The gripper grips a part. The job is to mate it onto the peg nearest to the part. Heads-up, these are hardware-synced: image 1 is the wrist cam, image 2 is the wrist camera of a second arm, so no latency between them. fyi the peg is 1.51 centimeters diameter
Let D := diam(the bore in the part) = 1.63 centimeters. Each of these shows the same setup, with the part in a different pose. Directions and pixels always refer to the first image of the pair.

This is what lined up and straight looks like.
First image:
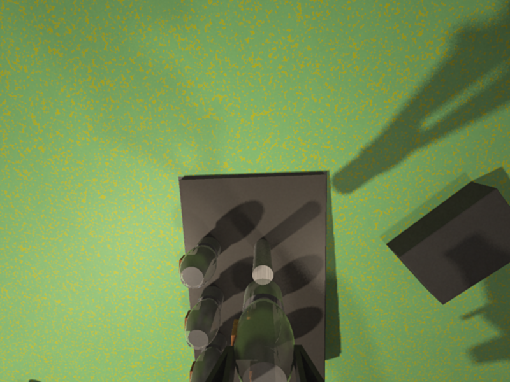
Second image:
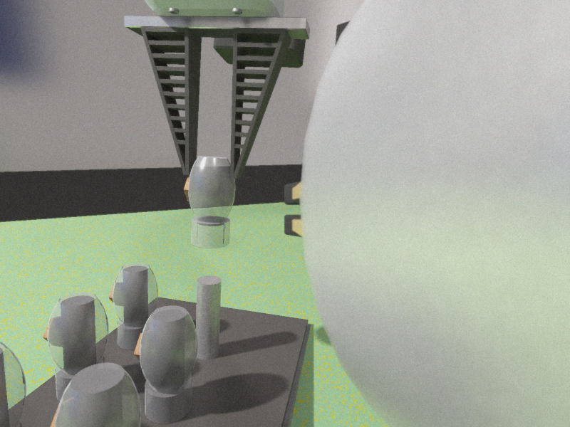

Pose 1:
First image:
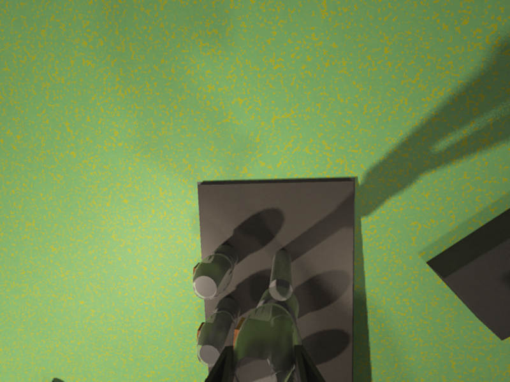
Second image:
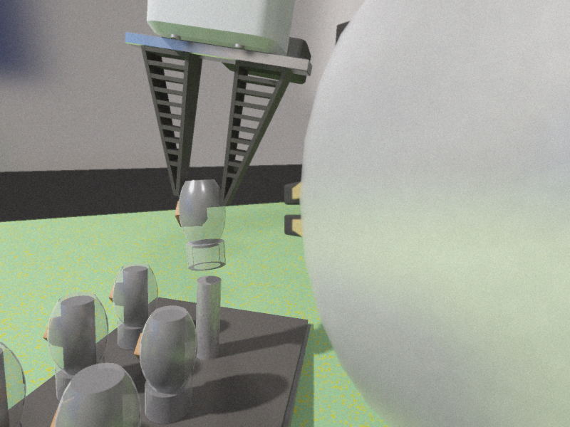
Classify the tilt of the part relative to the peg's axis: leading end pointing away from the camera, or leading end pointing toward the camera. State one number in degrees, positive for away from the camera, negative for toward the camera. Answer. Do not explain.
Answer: 3

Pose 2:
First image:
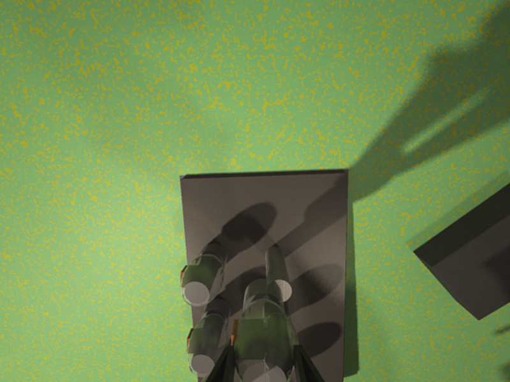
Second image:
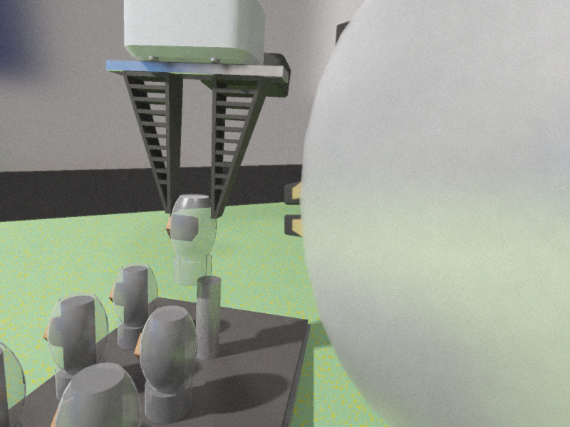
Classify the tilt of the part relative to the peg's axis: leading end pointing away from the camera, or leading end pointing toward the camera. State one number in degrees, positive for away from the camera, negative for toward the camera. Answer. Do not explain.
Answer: 0
